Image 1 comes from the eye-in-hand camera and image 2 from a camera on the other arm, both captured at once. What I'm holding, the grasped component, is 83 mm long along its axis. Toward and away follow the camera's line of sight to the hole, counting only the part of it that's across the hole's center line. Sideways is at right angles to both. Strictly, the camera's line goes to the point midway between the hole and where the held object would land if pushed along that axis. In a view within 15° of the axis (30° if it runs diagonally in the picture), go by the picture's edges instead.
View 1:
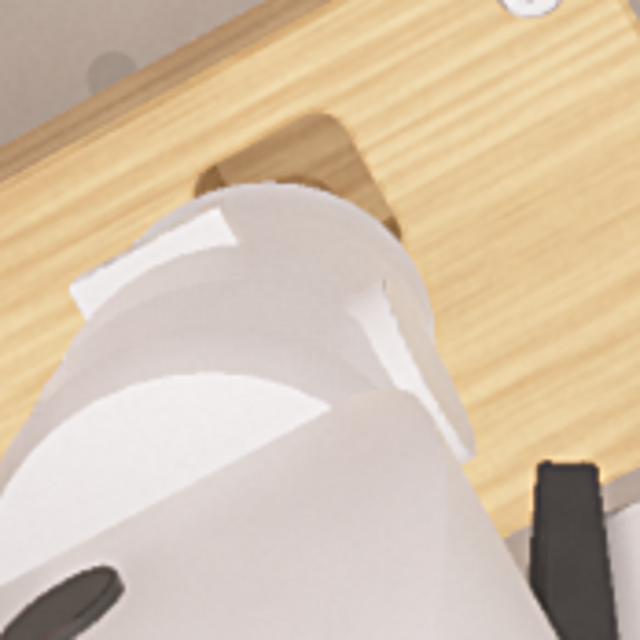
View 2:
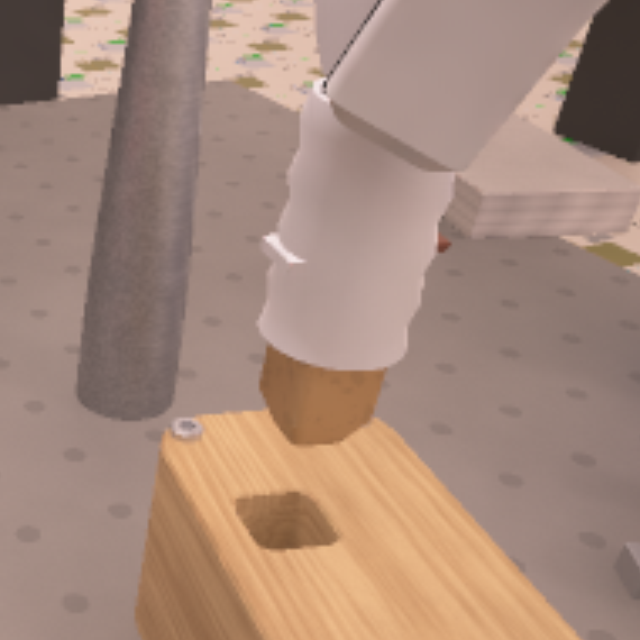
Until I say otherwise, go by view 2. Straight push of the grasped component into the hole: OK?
Yes. It's lined up and straight, so guide it straight in.
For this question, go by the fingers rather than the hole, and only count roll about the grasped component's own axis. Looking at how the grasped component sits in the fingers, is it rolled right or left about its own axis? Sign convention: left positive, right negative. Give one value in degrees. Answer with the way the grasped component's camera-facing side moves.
-30
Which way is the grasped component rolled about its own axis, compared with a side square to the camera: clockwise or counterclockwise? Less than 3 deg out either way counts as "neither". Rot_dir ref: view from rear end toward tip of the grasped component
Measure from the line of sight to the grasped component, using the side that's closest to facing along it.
counterclockwise
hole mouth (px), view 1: [296, 218]
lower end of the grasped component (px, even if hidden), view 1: [281, 275]
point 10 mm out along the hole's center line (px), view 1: [288, 252]
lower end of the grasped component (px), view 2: [307, 429]
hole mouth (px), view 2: [285, 517]
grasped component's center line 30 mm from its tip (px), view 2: [357, 228]
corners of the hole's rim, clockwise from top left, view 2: [229, 495], [306, 488], [344, 541], [262, 549]
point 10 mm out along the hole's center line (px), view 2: [298, 464]
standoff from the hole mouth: 1.61 cm
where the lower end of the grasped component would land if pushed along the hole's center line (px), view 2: [284, 517]
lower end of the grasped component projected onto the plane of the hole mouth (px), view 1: [296, 217]
